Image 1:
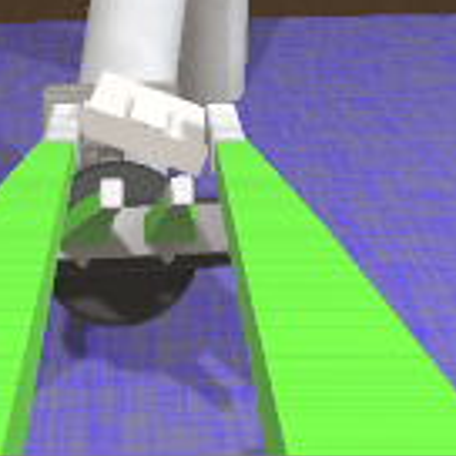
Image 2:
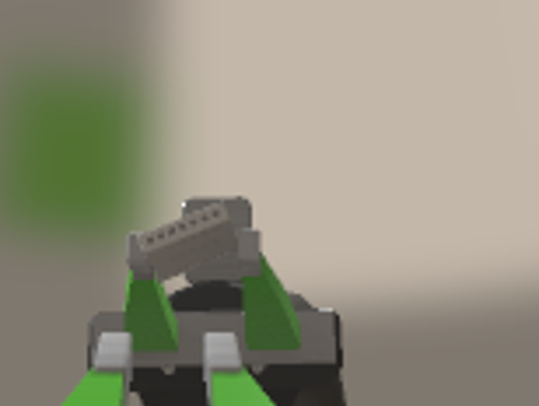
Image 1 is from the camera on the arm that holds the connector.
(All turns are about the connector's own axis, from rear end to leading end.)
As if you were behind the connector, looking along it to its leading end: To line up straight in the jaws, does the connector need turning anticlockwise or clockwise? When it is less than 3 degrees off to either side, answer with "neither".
anticlockwise
